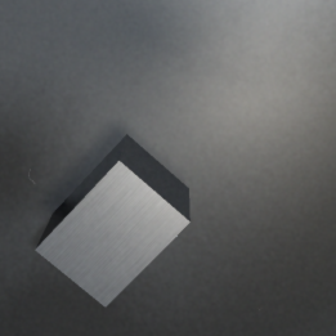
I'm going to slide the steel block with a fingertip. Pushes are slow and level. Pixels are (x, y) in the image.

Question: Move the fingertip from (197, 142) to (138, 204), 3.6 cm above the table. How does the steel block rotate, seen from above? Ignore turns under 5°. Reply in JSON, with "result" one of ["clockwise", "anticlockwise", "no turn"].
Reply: {"result": "no turn"}
